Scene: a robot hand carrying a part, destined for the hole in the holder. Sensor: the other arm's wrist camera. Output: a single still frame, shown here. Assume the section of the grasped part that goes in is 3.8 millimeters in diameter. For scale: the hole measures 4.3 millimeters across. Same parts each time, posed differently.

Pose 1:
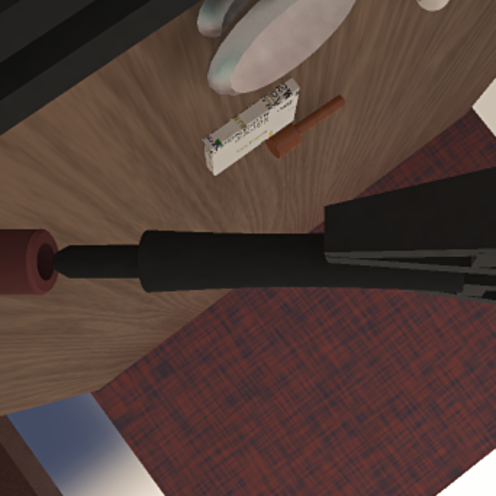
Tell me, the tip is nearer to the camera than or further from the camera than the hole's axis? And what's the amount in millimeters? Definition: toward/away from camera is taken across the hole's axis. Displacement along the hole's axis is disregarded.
0.0 mm

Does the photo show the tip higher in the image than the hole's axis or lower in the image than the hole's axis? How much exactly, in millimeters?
0.0 mm
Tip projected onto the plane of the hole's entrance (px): [46, 261]
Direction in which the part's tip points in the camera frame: [-0.99, 0.01, 0.15]

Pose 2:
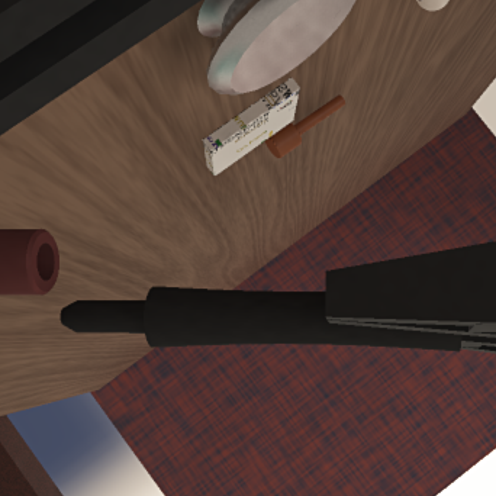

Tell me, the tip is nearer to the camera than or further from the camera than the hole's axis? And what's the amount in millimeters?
Further, 2.3 mm

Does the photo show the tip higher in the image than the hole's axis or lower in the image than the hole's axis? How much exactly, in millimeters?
Lower, 6.3 mm
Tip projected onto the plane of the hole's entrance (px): [54, 316]
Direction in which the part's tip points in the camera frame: [-0.99, 0.01, 0.15]

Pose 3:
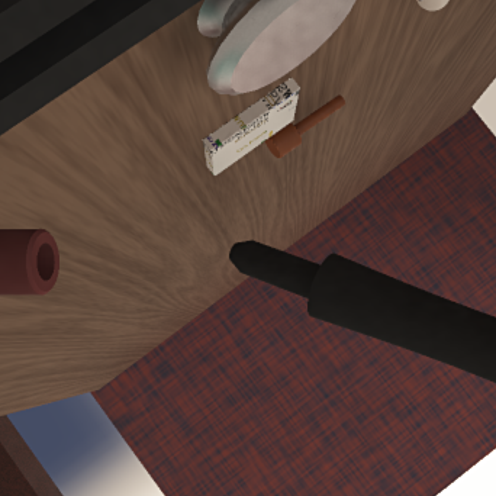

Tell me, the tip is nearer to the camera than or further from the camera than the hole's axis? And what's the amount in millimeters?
Nearer, 0.2 mm

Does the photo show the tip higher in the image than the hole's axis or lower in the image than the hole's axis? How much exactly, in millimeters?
Higher, 1.0 mm
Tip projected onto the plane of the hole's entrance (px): [44, 253]
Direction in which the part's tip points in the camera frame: [-0.87, -0.32, 0.37]

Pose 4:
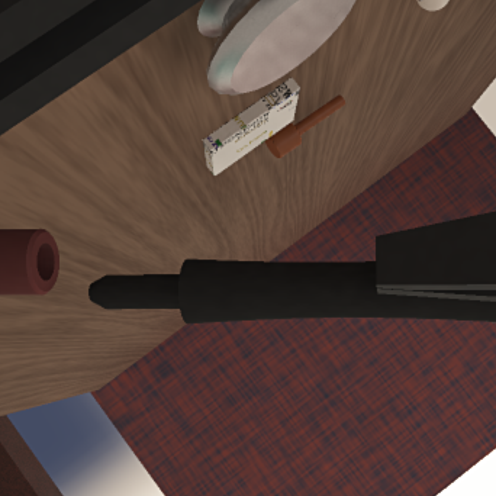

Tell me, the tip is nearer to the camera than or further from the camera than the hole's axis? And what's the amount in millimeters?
Nearer, 1.7 mm

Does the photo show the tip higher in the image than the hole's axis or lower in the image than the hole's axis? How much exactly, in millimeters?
Lower, 3.4 mm
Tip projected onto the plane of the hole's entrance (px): [38, 292]
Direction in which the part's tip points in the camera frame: [-0.99, 0.02, 0.16]

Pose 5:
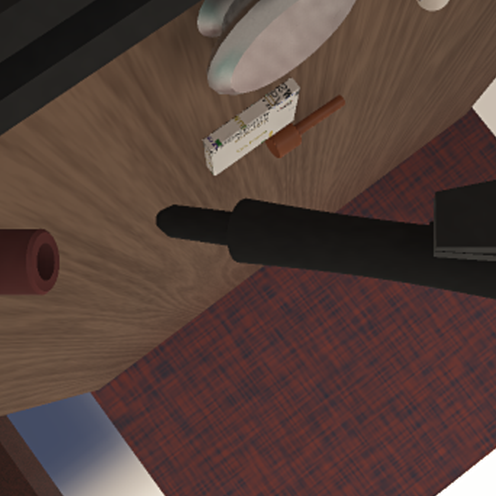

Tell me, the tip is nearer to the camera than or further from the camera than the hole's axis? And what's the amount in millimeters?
Further, 2.5 mm

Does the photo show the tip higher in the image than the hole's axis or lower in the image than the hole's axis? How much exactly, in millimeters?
Higher, 4.7 mm
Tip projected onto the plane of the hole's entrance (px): [55, 221]
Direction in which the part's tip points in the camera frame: [-0.89, -0.14, 0.43]

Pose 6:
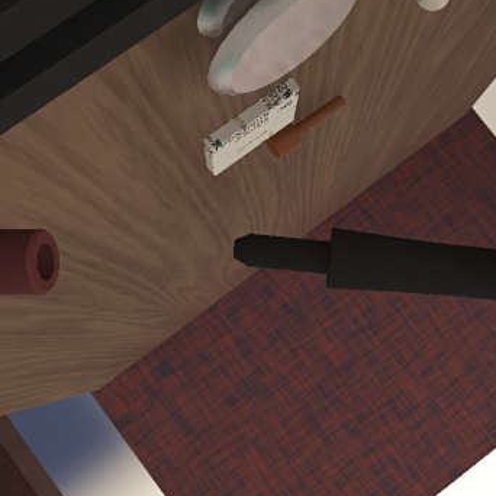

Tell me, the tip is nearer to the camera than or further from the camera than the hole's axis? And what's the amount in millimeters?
Further, 3.3 mm

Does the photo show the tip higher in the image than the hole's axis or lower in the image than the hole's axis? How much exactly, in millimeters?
Higher, 1.4 mm
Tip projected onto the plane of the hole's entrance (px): [58, 250]
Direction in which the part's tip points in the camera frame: [-0.99, -0.10, 0.01]

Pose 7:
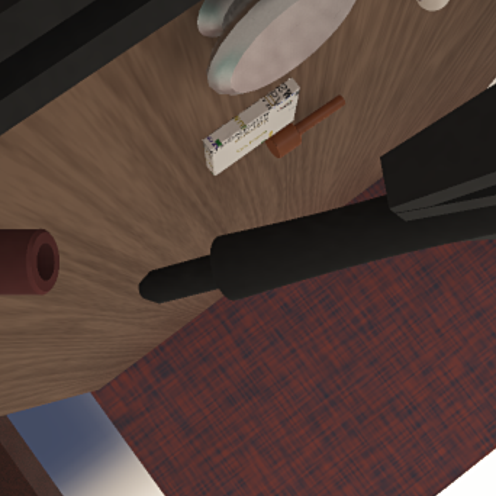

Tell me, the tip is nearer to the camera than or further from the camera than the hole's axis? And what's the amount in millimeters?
Nearer, 0.4 mm

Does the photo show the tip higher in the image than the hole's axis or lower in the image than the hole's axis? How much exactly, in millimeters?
Lower, 3.2 mm
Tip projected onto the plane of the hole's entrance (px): [44, 290]
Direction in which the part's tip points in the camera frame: [-0.88, 0.23, 0.41]

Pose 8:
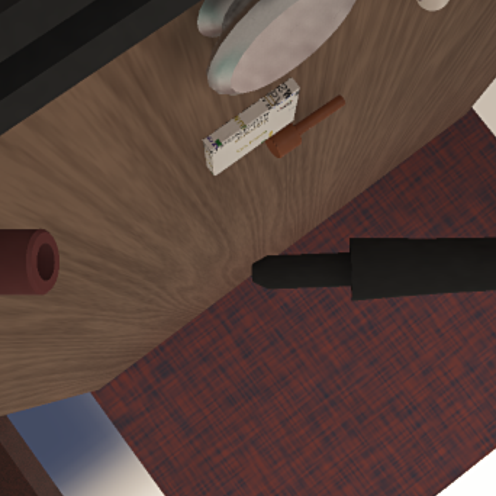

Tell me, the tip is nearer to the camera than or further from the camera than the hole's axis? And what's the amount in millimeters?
Further, 1.8 mm

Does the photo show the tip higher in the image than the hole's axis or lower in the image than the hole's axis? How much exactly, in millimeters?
Lower, 1.4 mm
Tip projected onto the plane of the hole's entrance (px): [53, 273]
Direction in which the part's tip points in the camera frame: [-1.00, 0.04, 0.07]
